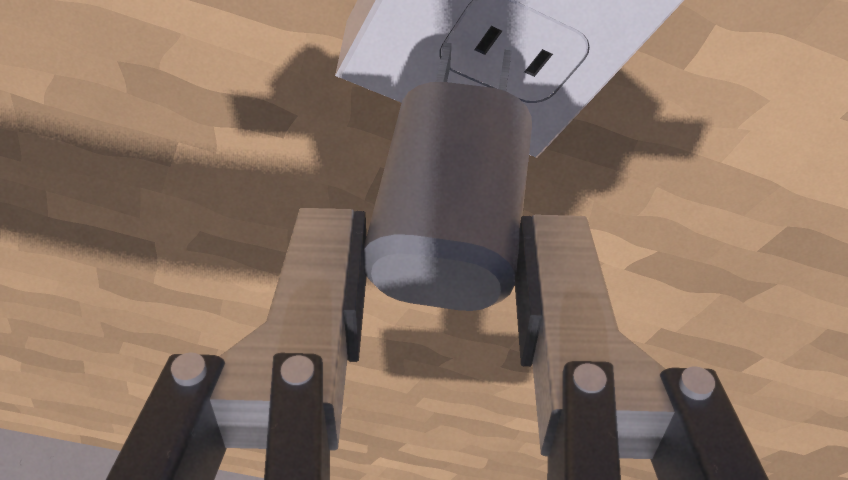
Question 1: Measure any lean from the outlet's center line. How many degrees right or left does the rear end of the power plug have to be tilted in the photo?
4° right.

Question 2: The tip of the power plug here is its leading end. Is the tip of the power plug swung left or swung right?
It's swung right.

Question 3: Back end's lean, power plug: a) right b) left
b

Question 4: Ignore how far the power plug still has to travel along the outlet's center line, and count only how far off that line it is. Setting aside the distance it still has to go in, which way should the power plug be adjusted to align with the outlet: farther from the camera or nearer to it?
Farther

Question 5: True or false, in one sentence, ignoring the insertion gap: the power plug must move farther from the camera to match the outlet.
True, it must move farther from the camera.

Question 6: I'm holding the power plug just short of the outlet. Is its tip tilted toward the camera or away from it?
Away from the camera.

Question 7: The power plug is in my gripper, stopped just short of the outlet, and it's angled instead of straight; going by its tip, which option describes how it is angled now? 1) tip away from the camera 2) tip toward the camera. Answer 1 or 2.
1

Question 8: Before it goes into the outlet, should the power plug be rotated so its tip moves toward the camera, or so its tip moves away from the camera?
It should be rotated so its tip moves toward the camera.

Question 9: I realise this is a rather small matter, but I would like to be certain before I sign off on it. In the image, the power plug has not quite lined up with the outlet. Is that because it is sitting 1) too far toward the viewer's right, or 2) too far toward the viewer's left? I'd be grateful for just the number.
2

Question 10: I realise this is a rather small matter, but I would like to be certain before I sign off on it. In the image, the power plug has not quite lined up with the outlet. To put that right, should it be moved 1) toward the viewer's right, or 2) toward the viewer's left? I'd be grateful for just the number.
1

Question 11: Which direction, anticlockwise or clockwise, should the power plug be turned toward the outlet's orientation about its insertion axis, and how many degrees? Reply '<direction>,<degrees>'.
clockwise,25

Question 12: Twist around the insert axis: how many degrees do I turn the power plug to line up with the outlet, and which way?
25°, clockwise

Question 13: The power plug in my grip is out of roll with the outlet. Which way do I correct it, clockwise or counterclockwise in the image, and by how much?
Clockwise, by 25°.
